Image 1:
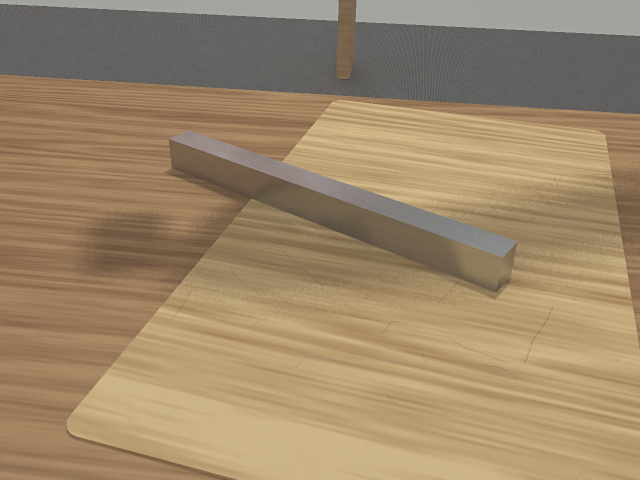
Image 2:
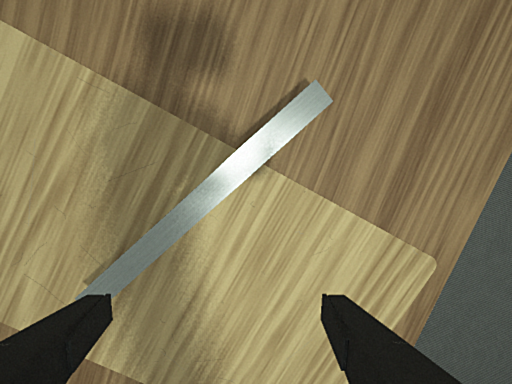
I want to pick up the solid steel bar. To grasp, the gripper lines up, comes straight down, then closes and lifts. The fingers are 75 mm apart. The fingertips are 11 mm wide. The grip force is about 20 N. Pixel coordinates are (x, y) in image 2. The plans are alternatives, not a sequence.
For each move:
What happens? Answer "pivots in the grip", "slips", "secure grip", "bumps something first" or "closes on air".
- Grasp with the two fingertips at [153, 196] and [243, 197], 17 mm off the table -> slips
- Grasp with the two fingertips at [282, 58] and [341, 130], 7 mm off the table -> pivots in the grip
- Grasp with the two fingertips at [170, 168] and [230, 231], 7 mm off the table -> secure grip
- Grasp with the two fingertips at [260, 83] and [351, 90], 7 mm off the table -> slips
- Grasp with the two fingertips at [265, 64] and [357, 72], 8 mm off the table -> closes on air
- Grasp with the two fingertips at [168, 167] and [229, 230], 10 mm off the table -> secure grip
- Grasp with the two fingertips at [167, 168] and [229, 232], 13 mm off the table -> secure grip
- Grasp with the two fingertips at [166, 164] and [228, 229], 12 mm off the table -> secure grip
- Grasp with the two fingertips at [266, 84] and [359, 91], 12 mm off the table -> slips
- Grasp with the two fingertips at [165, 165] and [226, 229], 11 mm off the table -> secure grip
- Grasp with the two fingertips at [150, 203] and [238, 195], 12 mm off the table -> slips
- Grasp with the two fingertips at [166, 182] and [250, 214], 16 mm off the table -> pivots in the grip
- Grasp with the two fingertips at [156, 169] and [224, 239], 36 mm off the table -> closes on air
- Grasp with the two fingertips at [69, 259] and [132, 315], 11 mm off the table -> pivots in the grip
